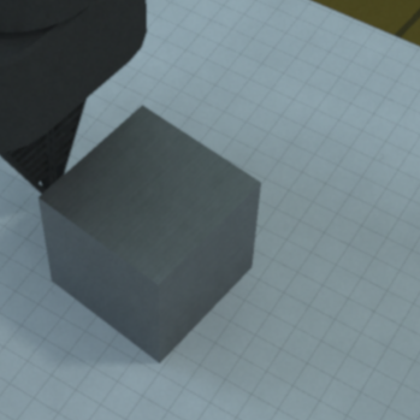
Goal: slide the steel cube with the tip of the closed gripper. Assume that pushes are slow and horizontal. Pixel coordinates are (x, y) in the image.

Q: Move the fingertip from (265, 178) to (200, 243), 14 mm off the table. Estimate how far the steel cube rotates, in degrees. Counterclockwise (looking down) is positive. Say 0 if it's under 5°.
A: -16
